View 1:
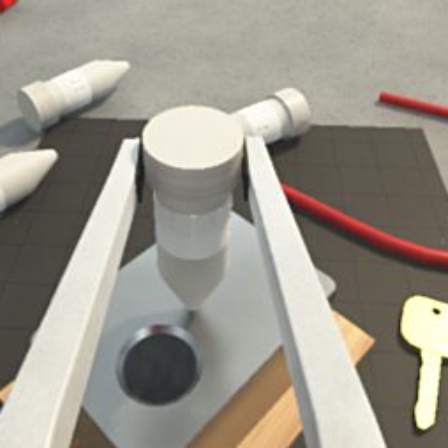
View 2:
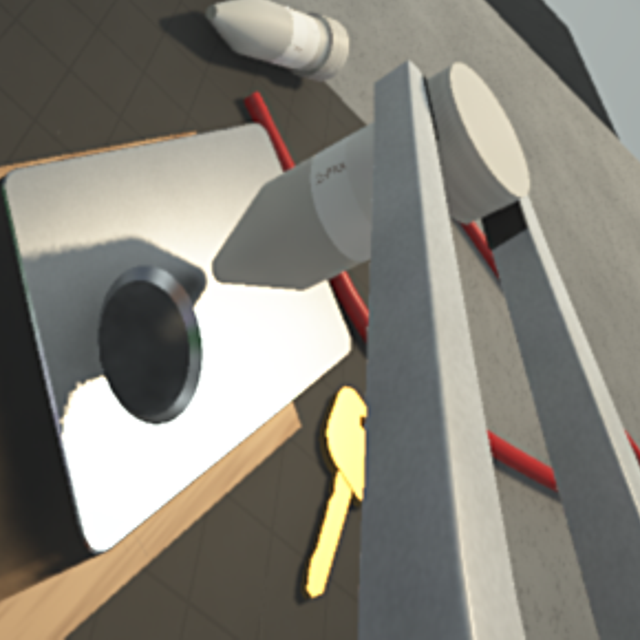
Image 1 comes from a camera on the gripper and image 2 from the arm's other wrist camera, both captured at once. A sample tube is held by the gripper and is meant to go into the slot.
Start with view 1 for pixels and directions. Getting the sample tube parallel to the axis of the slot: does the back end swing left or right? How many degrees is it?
2 degrees left

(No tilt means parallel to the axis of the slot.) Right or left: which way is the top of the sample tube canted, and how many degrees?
Right, 2 degrees

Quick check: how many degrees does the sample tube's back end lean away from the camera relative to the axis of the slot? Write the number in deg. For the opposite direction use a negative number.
-1

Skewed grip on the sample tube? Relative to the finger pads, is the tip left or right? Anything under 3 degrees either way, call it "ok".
ok

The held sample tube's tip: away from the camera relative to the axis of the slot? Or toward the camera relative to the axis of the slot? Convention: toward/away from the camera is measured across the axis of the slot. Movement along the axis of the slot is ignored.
away

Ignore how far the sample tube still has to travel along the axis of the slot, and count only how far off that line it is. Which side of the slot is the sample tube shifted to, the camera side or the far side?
The far side, 18.0 mm.

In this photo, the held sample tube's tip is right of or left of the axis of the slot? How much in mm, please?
12.2 mm right

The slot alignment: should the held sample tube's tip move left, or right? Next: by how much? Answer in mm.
12.2 mm left
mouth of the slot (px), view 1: (159, 362)
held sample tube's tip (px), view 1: (192, 303)
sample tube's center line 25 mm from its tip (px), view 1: (192, 253)
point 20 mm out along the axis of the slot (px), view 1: (155, 323)
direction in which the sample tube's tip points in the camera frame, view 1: [-0.01, 0.84, 0.55]
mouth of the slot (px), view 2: (153, 340)
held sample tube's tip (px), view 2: (219, 270)
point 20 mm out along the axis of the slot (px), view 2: (227, 298)
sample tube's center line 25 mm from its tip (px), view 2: (305, 224)
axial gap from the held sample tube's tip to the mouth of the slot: 3.4 mm
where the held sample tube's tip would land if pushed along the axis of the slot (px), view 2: (208, 276)
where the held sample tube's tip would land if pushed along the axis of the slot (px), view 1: (193, 309)

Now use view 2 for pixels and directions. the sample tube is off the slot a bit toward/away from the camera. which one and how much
away, 21.1 mm
